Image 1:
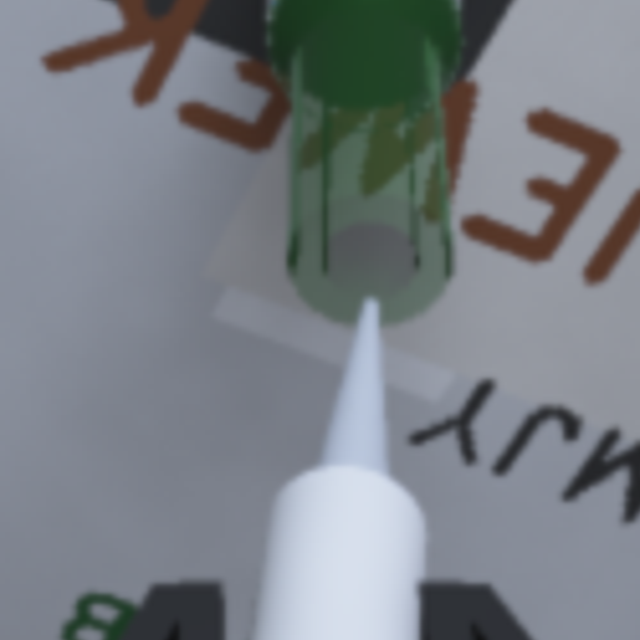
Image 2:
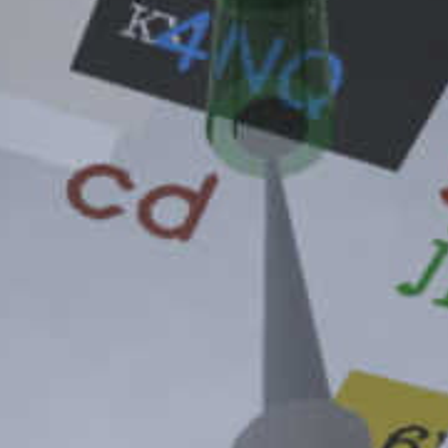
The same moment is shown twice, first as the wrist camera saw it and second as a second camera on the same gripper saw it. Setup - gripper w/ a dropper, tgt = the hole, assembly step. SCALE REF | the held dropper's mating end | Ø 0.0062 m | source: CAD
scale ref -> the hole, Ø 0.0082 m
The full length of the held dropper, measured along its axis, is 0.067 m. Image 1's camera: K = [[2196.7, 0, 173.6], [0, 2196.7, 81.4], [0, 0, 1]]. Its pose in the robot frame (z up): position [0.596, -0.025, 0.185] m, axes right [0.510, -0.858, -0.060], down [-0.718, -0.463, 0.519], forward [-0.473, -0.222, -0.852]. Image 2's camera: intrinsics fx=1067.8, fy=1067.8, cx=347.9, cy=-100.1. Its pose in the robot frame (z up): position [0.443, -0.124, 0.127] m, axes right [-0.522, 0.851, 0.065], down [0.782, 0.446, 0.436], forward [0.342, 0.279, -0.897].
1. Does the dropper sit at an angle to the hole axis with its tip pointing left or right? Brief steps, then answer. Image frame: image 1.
Tip at [370, 305]
30 mm back along its center line: [347, 525]
If it were straight, that would be at [377, 562]
The difference has a component of 29.1 px left
At about 14.28 px/mm, that's 29.1 / 14.28 = 2.0 mm
Its tail end leans asin(2.0 / 30) = 4° that way, so its tip points right
Answer: right
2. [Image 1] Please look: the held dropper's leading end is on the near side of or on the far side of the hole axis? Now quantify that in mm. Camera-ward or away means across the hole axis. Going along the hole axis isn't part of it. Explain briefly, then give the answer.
Image 1: tip at [370, 305], hole at [370, 261]
Image 2: tip at [271, 161], hole at [270, 127]
Let g be the gap along the axis, d the offset away from image 1's camera, and s the offset to the right in image 1
s ≈ -0.1 mm
In image 1 it looks 3.6 mm out along the axis: 0.59 g + 0.81 d = 3.6
In image 2 it looks 3.4 mm out along the axis: 0.61 g - 0.79 d + 0.07 s = 3.4
Solving: g = 5.8 mm, d = 0.2 mm
Answer: 0.2 mm to the far side
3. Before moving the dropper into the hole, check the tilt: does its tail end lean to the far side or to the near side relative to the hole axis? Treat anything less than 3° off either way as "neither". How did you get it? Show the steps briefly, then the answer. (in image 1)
If it were straight, the dropper would be seen about 37° from end-on
It's seen about 31° from end-on
Its tail end leans 37 - 31 = 6° to the near side, so its tip points to the far side
Answer: near side
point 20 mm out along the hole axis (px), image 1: [374, 415]
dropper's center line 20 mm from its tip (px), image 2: [289, 327]
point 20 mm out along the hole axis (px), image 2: [270, 264]
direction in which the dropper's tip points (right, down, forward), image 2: [-0.14, -0.53, 0.84]
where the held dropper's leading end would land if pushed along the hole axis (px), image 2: [271, 126]
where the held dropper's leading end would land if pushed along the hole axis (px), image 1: [369, 263]
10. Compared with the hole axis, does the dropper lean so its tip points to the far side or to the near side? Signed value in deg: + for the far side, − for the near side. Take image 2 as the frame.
-6
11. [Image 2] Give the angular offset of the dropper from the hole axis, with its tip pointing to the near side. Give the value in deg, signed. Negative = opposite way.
6
